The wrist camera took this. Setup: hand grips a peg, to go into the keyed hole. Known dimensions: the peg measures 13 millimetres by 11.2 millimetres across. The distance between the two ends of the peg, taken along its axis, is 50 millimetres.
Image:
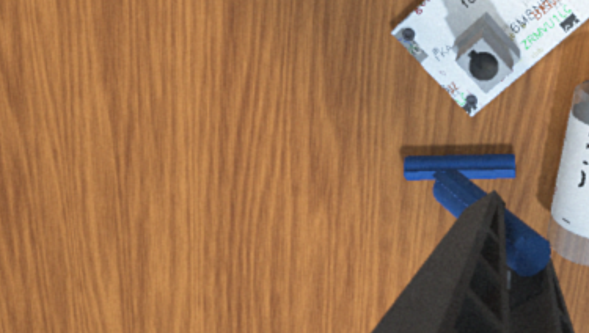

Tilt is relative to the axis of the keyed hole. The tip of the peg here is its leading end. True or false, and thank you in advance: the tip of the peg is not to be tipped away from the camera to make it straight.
True

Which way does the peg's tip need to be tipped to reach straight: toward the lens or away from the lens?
Toward the lens, by 7.9°.

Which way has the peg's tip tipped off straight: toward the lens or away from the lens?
Away from the lens, by 7.9°.

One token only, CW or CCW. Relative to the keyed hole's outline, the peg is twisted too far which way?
CW

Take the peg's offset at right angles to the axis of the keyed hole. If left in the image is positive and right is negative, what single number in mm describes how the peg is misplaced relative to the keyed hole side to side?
+3.3 mm

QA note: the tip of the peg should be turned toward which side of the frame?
Right

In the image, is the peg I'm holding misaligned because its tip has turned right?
No

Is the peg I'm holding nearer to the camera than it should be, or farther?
It's farther than it should be.

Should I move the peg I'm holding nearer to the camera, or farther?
I should move it nearer.

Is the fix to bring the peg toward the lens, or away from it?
Toward the lens, 18.2 mm.
